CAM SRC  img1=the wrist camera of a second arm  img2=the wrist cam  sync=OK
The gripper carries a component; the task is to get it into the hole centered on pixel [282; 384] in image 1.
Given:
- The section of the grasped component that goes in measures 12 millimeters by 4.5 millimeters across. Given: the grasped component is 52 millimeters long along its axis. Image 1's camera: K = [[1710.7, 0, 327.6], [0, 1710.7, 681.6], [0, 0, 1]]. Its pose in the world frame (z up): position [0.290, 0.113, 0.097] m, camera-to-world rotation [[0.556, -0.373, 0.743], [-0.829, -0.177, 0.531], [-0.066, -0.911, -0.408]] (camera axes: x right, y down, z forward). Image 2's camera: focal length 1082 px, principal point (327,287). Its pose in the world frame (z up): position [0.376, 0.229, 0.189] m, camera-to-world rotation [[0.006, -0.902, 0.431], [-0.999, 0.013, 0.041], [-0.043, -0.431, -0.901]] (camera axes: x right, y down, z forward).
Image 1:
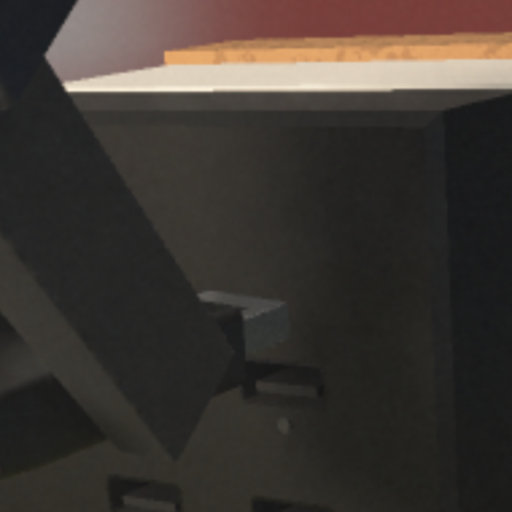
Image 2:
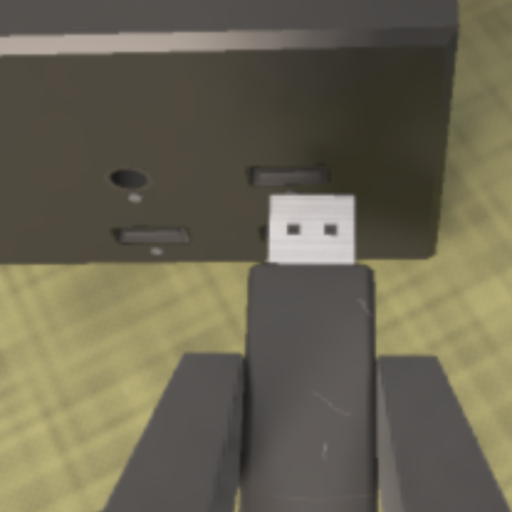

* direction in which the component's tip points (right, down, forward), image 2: [0.01, -0.90, 0.43]
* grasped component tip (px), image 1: (249,314)
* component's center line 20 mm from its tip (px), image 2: (310,330)
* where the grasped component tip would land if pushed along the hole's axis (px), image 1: (304,294)
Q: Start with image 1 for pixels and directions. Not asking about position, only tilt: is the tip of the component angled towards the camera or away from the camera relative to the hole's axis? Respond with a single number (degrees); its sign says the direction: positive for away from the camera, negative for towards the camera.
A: 0
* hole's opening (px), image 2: (289,176)
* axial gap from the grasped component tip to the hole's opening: 11.6 mm
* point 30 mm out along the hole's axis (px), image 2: (285,352)
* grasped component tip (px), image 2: (312,202)
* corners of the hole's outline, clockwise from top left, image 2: (247,168), (329,166), (330,184), (251,185)
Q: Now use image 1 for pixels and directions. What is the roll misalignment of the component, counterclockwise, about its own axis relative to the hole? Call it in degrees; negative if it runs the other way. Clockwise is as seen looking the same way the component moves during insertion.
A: -4
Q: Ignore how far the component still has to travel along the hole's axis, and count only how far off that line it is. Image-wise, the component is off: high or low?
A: High
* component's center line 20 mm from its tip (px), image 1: (142,353)
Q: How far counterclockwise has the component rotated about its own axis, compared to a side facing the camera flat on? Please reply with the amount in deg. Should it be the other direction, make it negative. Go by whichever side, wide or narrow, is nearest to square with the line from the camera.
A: -23
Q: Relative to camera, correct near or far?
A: Far
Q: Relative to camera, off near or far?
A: Near
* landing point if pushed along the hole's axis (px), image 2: (313,134)
